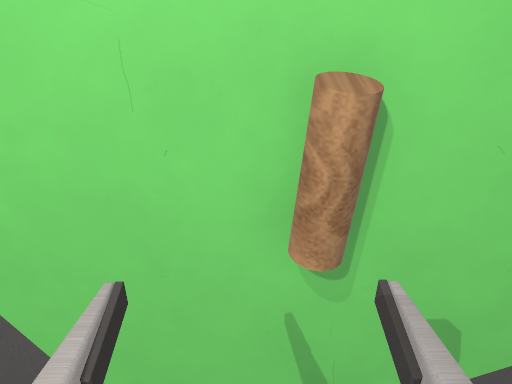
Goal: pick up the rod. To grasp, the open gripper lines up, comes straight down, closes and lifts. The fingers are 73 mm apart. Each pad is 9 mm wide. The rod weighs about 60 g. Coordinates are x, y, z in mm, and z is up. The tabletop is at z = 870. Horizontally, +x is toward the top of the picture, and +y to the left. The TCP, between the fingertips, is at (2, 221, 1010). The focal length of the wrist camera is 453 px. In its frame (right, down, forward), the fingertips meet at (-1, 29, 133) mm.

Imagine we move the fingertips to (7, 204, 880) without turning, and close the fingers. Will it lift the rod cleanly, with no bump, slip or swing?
No.

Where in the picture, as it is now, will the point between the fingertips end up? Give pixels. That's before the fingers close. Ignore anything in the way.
(283, 109)

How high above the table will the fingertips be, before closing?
10 mm
